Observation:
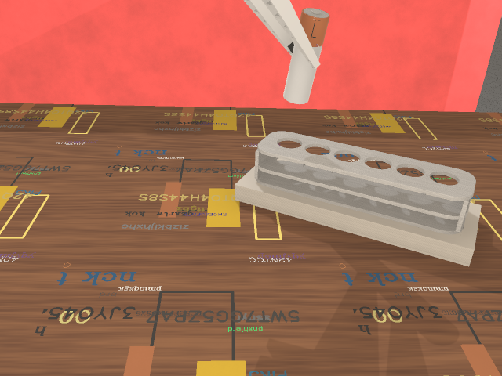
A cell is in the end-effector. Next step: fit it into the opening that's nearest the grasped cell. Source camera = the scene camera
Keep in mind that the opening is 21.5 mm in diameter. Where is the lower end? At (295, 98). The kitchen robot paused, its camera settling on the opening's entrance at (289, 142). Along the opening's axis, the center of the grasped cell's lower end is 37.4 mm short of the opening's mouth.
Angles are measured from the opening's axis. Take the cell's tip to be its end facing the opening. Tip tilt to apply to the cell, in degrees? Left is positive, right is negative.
-8°

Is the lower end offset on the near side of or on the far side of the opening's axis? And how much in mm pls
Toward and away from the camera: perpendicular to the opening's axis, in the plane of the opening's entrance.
6 mm to the far side

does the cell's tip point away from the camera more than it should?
yes

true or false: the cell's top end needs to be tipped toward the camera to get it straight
false

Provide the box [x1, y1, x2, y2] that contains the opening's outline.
[276, 137, 302, 148]

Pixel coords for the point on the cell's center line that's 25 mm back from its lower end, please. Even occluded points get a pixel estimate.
(302, 69)

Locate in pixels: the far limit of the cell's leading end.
(296, 92)

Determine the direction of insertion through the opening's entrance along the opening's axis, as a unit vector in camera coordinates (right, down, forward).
[-0.04, 0.87, 0.50]

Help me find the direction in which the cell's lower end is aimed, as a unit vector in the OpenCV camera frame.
[-0.16, 0.78, 0.61]

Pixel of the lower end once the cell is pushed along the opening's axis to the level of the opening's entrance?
(292, 140)
